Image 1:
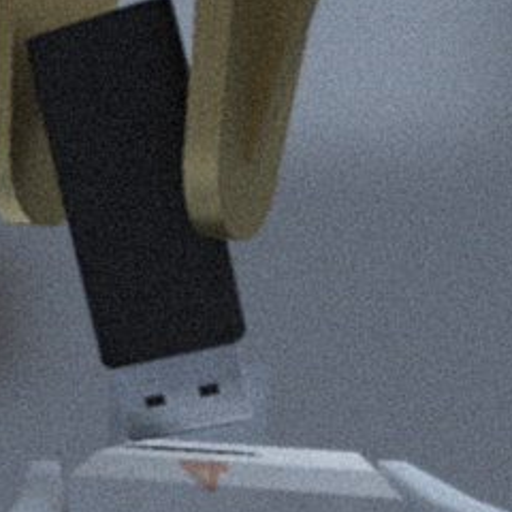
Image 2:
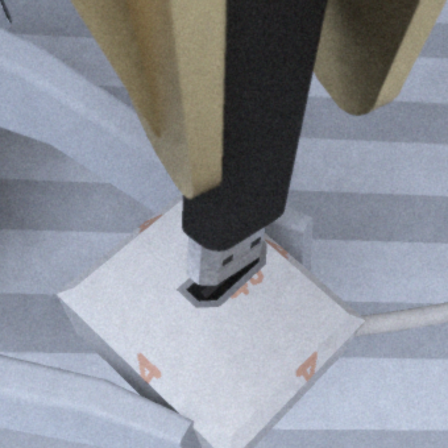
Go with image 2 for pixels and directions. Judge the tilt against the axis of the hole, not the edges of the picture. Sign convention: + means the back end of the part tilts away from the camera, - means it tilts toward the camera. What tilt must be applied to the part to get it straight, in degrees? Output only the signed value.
-19
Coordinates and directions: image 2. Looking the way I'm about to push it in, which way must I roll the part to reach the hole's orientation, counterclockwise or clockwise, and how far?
Counterclockwise, 2°.
